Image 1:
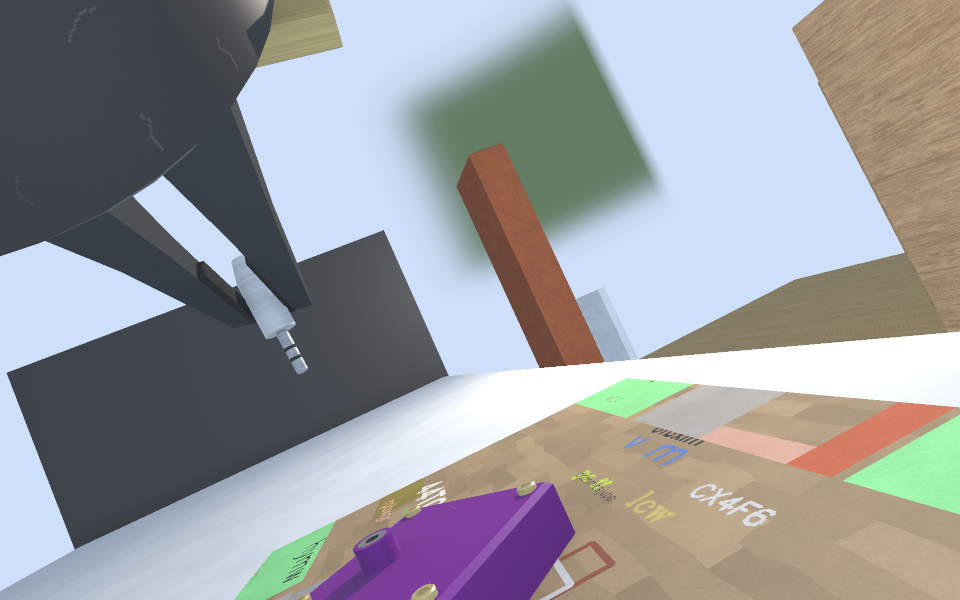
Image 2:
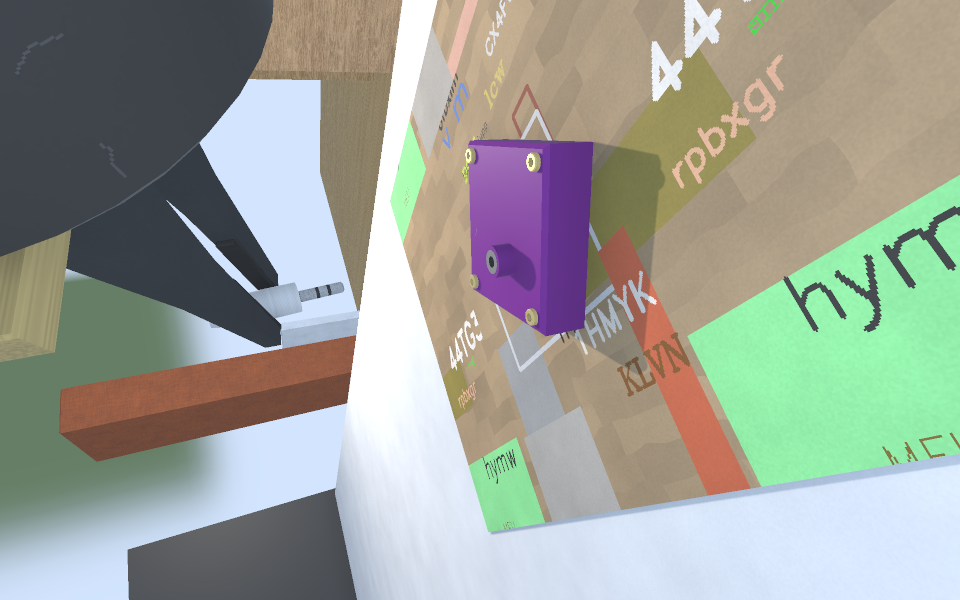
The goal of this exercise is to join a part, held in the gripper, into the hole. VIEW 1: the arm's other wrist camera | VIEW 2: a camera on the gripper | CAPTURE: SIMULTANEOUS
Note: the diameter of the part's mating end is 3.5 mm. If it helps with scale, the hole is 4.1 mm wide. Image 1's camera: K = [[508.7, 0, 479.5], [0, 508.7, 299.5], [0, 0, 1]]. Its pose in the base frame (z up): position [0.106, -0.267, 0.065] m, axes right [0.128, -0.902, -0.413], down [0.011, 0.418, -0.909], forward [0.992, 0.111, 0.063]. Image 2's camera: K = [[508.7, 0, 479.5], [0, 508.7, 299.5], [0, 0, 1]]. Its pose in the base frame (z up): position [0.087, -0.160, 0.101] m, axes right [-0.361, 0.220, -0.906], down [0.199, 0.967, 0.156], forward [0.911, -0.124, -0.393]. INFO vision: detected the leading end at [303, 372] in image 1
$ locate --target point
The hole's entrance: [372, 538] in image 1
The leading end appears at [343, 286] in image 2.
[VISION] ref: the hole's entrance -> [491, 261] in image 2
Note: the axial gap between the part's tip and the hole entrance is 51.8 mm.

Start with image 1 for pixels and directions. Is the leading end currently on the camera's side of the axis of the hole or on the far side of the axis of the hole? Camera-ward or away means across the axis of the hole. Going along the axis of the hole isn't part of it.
far side

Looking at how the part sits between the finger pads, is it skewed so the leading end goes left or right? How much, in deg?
right, 12°

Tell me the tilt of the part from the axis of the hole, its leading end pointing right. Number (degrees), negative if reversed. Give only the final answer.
+5

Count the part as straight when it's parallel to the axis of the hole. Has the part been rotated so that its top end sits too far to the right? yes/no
no
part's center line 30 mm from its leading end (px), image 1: [255, 284]
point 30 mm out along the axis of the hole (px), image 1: [330, 441]
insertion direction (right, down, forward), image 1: [0.41, 0.91, -0.06]
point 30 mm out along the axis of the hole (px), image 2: [410, 273]
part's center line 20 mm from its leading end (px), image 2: [277, 301]
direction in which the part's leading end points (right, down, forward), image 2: [0.87, -0.24, 0.42]
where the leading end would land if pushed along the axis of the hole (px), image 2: [489, 265]
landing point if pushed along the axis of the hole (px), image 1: [373, 535]
